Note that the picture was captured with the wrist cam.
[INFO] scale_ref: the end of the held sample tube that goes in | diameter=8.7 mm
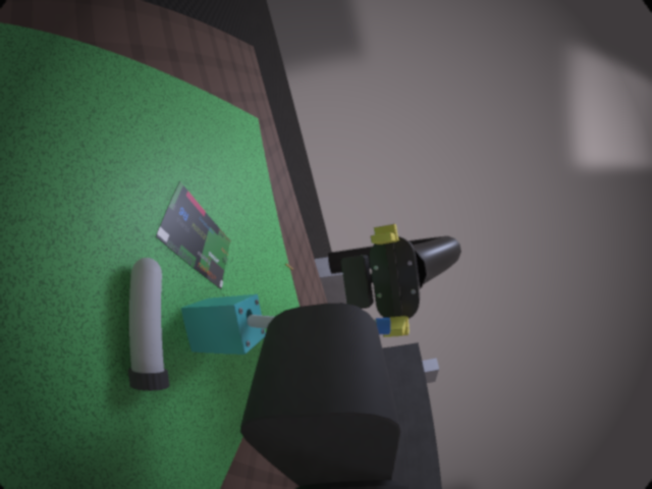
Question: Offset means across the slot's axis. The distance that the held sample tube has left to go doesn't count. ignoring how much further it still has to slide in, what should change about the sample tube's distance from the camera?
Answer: make it farther

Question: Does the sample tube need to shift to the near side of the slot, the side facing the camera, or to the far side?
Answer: far

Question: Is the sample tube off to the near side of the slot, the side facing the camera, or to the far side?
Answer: near

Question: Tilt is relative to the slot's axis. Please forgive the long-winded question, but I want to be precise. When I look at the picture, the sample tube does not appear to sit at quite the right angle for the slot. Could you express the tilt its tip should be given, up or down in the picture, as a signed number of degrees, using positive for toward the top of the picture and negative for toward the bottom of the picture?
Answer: -8°

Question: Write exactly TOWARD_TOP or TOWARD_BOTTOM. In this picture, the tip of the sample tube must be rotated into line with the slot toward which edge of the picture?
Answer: TOWARD_BOTTOM

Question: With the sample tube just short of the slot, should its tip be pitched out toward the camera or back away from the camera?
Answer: Back away from the camera

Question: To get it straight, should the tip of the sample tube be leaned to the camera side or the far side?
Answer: Lean it 6° to the far side.

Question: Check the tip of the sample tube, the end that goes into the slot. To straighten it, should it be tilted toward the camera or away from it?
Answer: Away from it

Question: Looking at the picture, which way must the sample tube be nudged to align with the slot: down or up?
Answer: Up

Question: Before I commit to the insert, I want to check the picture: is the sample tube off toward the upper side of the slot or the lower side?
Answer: It's off toward the lower side in the picture.

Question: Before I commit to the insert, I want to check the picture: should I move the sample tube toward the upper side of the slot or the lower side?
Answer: Move it toward the upper side in the picture.
